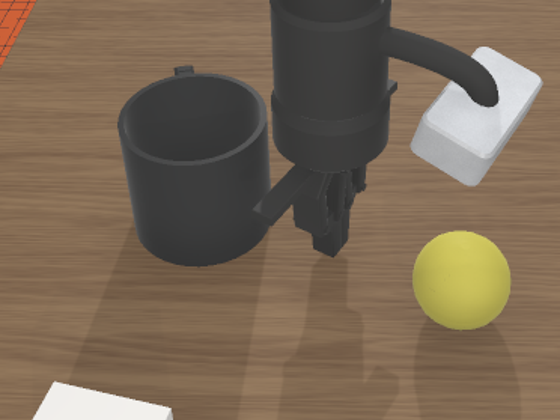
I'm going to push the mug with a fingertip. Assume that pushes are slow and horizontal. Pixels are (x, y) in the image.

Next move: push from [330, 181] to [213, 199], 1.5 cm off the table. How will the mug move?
It slides, and turns clockwise by about 40° (seen from above).
